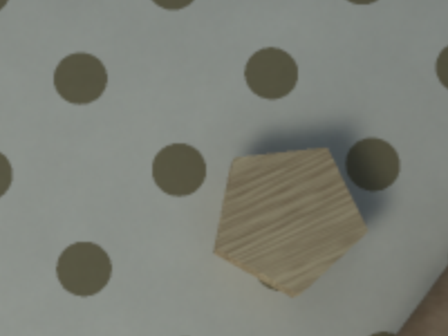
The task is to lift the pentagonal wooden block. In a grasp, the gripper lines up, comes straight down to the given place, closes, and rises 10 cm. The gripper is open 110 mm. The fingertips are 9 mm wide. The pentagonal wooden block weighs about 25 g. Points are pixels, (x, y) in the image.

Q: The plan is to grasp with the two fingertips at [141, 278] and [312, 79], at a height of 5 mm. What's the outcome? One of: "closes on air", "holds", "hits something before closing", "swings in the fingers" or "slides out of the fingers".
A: slides out of the fingers
